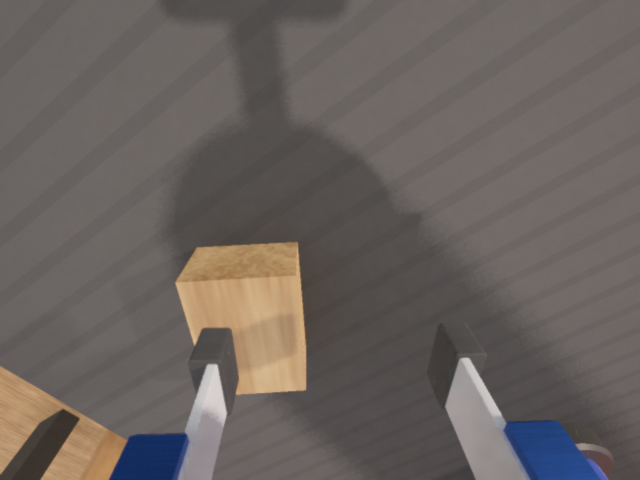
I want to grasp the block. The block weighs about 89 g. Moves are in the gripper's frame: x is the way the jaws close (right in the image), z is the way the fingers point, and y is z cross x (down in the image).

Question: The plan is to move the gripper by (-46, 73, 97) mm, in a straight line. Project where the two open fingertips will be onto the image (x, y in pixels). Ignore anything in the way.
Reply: (209, 324) and (307, 322)

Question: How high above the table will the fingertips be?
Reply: -22 mm

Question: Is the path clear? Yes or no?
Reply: No
